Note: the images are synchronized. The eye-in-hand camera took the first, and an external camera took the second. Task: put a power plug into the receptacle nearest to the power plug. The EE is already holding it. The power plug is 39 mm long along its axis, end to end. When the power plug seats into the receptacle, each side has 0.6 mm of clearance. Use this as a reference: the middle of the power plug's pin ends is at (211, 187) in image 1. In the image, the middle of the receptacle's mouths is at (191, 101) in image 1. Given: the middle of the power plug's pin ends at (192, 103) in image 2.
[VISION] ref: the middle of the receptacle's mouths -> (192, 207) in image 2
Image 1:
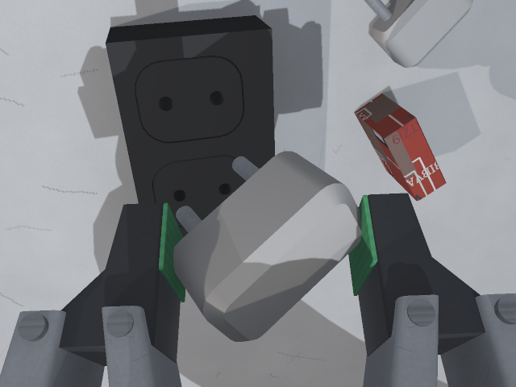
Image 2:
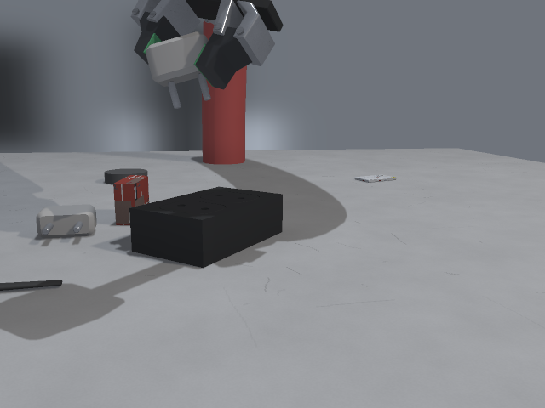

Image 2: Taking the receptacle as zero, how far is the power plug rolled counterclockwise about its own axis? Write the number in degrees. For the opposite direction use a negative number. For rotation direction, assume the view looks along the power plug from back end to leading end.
29
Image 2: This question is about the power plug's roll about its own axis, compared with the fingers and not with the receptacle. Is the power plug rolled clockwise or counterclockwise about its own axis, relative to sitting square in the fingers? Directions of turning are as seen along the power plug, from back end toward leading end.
Counterclockwise
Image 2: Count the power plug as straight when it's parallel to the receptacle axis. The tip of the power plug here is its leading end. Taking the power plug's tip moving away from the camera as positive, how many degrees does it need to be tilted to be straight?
13°
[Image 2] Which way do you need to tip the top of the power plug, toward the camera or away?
toward
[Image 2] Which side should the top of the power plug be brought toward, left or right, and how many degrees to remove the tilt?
Right, 13°
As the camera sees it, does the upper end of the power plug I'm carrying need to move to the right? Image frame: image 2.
Yes
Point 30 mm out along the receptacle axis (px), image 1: (200, 131)
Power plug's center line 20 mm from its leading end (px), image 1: (249, 226)
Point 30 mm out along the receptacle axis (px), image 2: (191, 159)
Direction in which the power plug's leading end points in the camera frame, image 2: [0.25, 0.97, 0.03]
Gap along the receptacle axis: 64 mm
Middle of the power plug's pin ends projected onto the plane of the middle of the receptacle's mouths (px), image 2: (195, 206)
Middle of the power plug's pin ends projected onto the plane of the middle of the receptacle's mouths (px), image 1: (189, 104)
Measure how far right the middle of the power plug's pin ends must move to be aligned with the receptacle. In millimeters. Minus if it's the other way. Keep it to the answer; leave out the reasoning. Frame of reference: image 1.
1
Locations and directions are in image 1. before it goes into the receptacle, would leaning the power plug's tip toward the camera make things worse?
yes
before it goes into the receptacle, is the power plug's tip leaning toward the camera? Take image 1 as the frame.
yes
